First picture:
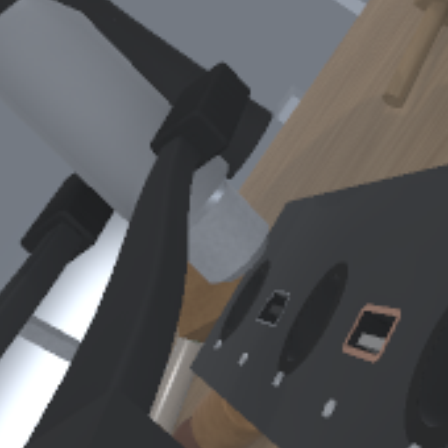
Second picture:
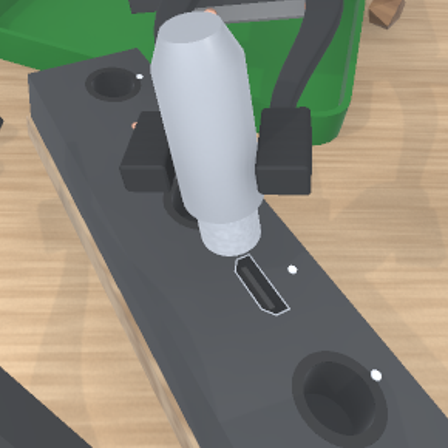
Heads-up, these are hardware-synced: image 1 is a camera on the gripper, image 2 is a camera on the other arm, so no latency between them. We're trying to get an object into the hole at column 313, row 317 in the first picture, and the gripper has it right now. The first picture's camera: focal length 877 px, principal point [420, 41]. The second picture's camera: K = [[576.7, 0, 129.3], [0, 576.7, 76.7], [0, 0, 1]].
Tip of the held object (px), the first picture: [246, 259]
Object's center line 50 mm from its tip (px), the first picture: [20, 34]
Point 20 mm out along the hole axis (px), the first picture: [195, 247]
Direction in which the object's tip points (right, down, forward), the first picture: [0.61, 0.74, 0.29]
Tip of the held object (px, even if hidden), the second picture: [232, 238]
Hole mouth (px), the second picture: [197, 201]
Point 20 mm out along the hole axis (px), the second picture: [207, 145]
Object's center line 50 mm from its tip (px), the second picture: [193, 45]
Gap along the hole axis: 9.7 mm
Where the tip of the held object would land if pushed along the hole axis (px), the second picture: [225, 264]
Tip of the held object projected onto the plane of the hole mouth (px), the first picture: [295, 289]

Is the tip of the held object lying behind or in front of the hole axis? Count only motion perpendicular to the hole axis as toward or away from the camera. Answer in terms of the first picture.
Behind

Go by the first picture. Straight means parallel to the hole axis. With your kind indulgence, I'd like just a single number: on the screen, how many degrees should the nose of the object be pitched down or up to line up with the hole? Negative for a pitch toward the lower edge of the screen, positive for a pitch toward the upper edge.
+13°

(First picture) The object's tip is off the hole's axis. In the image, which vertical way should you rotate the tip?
Up

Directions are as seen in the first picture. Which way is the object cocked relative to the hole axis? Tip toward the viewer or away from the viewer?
Away

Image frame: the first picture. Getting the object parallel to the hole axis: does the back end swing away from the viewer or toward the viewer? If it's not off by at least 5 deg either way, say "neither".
Away

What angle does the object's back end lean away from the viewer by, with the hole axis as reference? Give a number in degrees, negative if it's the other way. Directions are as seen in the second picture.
1

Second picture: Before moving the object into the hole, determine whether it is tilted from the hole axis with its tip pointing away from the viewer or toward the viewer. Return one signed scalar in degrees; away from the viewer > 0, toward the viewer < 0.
-1

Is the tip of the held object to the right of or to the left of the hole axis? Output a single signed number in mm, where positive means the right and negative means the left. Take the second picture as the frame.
9.5
